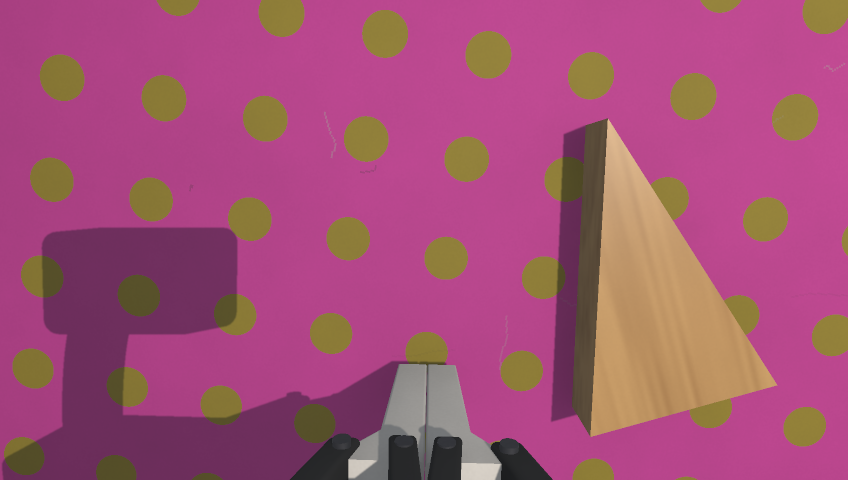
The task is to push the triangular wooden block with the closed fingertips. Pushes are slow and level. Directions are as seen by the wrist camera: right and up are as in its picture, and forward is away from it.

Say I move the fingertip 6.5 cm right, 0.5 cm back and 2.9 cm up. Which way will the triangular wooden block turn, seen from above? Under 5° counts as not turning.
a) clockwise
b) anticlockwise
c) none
c
